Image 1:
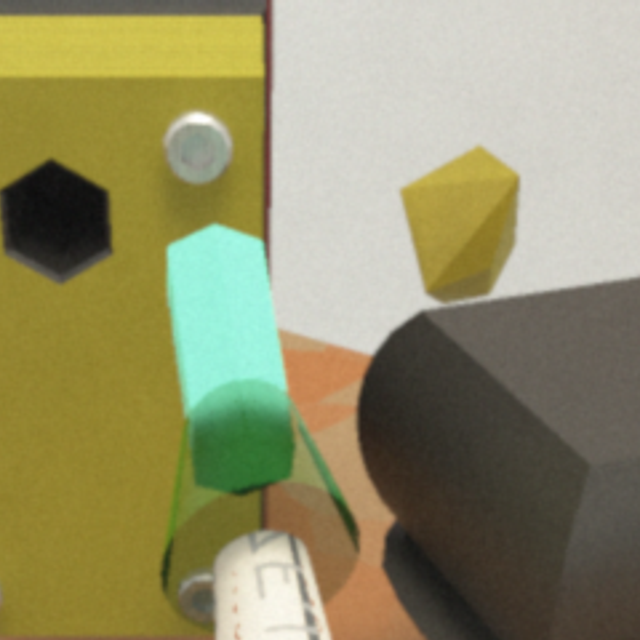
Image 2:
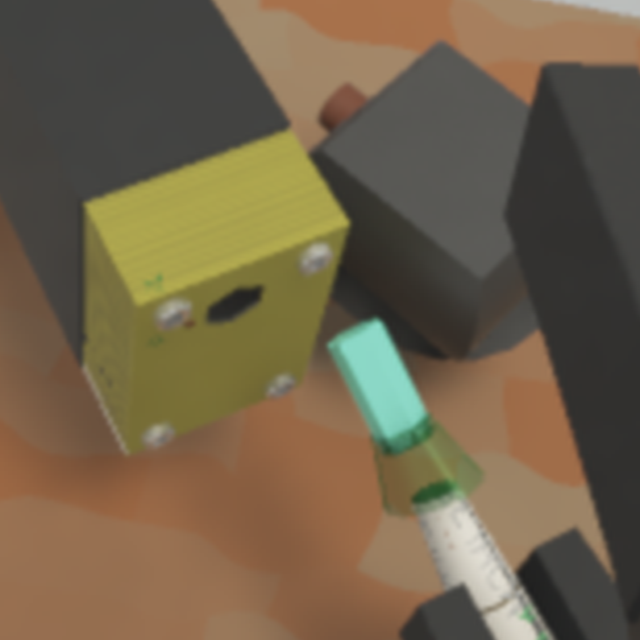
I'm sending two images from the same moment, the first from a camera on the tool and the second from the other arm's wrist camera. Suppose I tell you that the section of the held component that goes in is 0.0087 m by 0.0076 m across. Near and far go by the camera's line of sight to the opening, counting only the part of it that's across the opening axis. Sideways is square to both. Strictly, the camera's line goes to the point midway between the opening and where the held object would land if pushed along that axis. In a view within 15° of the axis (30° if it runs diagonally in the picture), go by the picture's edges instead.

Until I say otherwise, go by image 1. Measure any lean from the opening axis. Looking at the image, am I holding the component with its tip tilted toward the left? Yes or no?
Yes

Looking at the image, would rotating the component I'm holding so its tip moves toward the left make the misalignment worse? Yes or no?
Yes

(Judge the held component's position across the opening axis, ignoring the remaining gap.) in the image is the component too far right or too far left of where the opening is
too far right

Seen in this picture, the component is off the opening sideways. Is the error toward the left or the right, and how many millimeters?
Toward the right, 13.4 mm

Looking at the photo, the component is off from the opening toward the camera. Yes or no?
Yes

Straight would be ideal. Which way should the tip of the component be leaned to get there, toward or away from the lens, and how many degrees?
Away from the lens, 27°
